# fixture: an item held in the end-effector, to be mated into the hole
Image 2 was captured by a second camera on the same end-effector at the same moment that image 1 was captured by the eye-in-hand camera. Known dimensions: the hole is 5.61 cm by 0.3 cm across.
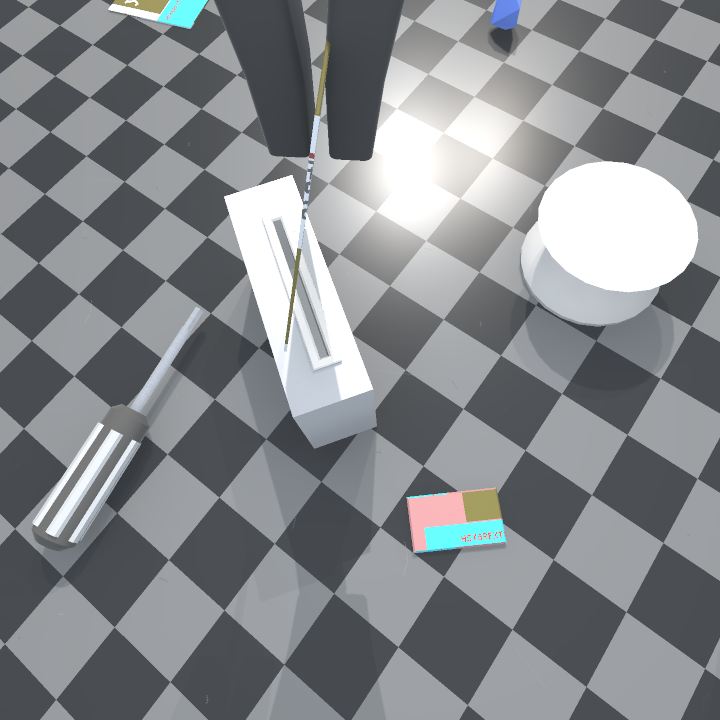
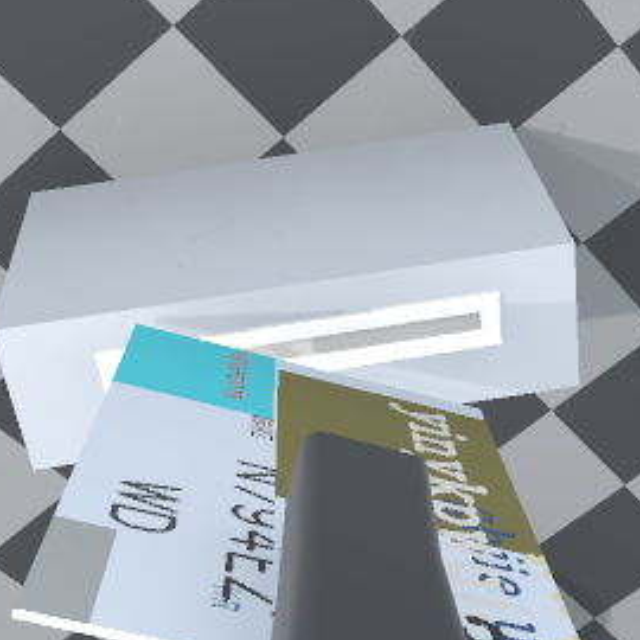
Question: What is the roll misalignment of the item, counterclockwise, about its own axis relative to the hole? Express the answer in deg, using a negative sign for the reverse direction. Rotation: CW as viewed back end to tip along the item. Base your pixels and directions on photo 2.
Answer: -23.5
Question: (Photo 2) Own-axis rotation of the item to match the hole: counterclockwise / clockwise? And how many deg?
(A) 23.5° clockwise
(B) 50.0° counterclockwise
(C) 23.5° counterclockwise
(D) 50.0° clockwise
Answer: C
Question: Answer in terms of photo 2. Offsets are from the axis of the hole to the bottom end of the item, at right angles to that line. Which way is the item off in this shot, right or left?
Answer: It's off to the right.
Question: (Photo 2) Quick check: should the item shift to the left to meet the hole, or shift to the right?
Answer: It should shift to the left.
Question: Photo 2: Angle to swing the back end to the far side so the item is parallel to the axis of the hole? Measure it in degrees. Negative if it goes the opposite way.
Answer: 14.9
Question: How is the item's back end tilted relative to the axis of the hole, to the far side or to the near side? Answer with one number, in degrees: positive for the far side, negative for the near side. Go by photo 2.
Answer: -14.9
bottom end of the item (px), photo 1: (295, 279)
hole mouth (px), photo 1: (299, 284)
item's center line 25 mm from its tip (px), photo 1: (302, 230)
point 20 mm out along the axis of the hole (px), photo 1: (288, 251)
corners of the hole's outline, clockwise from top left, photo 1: (272, 220), (280, 218), (328, 354), (319, 357)
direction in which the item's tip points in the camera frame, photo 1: [-0.19, 0.44, 0.88]
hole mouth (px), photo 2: (303, 350)
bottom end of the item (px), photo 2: (310, 369)
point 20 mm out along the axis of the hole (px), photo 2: (311, 425)
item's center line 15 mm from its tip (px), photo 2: (312, 402)
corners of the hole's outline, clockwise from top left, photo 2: (120, 370), (480, 315), (482, 331), (124, 386)
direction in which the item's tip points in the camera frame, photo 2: [-0.06, -0.26, 0.96]
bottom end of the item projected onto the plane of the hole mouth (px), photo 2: (308, 353)
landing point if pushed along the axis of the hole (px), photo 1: (298, 286)
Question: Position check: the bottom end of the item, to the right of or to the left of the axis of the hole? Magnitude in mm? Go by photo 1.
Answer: left, 0.6 mm
